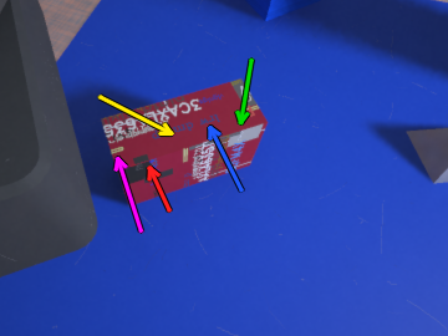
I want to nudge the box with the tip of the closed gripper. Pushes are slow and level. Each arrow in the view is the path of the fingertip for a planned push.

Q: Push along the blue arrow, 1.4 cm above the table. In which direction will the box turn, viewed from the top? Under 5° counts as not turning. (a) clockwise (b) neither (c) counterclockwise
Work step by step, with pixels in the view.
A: The push goes from (241, 190) to (210, 127).
In the view, it goes mostly up.
The center of mass is at (183, 144). Projected to the push's height, it's at (183, 154).
The push's line passes right of the center of mass.
Pushing up, right of the center of mass, turns it counterclockwise.
Answer: c
